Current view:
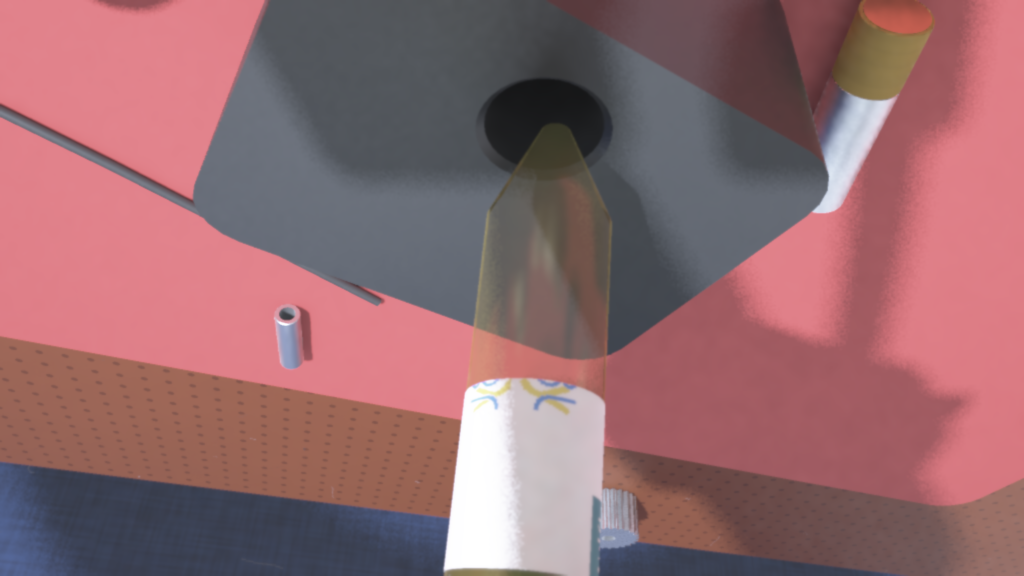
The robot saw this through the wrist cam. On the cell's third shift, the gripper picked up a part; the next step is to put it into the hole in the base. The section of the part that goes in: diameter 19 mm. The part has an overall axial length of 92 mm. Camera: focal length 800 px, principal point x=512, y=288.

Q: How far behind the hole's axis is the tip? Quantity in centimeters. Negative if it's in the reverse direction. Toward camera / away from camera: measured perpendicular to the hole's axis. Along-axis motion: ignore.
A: -0.1
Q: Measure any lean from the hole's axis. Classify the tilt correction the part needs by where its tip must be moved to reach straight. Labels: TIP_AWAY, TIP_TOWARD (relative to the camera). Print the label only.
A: TIP_AWAY
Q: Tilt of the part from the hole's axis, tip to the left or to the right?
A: right
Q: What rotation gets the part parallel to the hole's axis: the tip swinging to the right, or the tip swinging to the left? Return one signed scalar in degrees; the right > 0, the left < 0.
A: -3
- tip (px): x=556, y=132
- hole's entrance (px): x=543, y=132
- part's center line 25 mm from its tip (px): x=545, y=269
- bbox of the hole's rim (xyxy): [483, 84, 604, 175]
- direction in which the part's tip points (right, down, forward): [0.09, -0.89, 0.44]
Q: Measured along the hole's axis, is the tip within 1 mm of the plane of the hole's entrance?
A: yes
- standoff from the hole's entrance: 0.1 cm
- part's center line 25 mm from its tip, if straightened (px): x=554, y=253
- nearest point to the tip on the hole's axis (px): x=543, y=134
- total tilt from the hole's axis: 11°
